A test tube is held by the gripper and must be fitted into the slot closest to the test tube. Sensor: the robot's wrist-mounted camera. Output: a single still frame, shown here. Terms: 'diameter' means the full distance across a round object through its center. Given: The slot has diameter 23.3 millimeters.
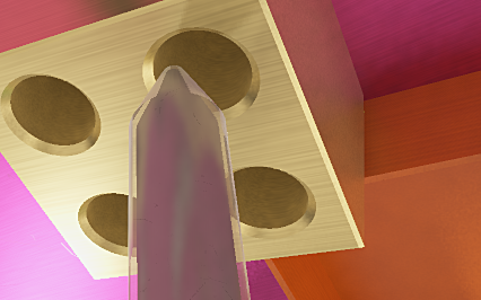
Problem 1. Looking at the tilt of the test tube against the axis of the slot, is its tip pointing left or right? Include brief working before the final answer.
Tip at (173, 74)
50 mm back along its center line: (185, 248)
If it were straight, that would be at (120, 236)
The difference has a component of 65.3 px right
At about 5.57 px/mm, that's 65.3 / 5.57 = 11.7 mm
Its rear end leans asin(11.7 / 50) = 14° that way, so its tip points left
=> Left

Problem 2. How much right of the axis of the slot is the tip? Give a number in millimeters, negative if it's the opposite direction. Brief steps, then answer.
Tip at (173, 74), slot at (200, 78)
Gap along the axis ≈ 0.8 mm
Pushed straight in, it lands at (174, 72)
Its miss has a component of 26.7 px left
Scale that way ≈ 4.34 px/mm
Offset = 26.7 / 4.34 = 6.2 mm
=> -6.2
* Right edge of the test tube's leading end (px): (184, 75)
